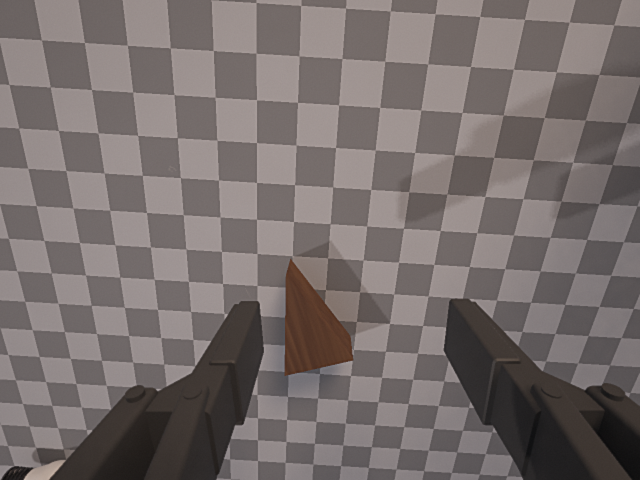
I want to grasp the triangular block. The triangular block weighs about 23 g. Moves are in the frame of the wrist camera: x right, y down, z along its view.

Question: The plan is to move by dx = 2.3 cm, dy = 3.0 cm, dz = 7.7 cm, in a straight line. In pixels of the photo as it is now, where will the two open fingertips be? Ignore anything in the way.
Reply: (317, 342) and (435, 341)

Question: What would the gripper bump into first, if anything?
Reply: The triangular block
